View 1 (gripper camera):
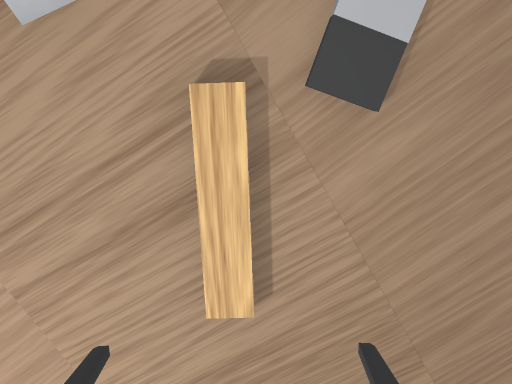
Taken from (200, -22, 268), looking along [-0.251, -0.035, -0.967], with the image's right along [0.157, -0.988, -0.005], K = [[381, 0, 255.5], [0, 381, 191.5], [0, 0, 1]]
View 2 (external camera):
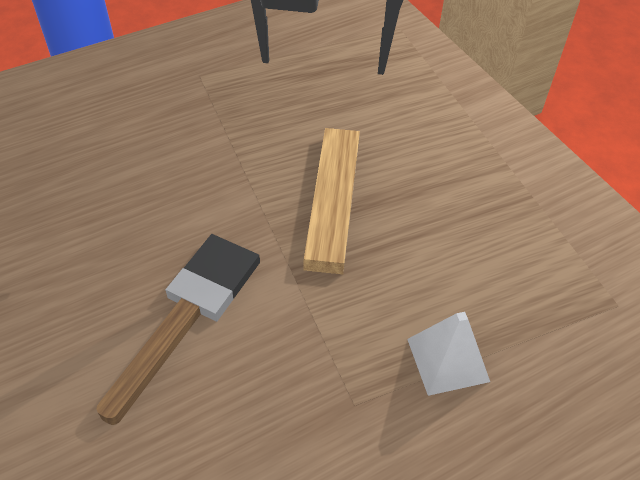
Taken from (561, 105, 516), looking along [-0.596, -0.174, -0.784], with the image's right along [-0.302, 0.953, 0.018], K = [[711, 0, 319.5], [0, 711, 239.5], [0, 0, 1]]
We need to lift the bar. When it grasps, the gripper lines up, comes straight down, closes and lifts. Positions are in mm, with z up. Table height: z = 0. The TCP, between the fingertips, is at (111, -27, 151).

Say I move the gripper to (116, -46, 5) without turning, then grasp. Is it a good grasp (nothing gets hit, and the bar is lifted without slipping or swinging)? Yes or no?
No

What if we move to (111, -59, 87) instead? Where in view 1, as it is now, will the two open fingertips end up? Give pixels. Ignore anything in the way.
(215, 279) and (386, 277)

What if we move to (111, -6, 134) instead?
(72, 314) and (295, 312)

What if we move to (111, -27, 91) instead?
(153, 273) and (328, 271)

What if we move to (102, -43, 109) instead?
(174, 314) and (363, 312)

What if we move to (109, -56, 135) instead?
(193, 340) and (416, 338)

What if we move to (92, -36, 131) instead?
(143, 363) and (355, 360)
